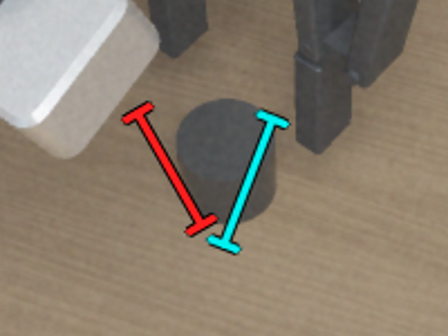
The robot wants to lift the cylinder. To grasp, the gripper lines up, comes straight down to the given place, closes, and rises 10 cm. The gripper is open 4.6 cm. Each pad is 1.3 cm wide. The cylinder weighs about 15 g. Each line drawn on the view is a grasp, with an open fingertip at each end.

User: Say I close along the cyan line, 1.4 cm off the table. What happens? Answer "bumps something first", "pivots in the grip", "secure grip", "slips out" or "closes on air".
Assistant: secure grip
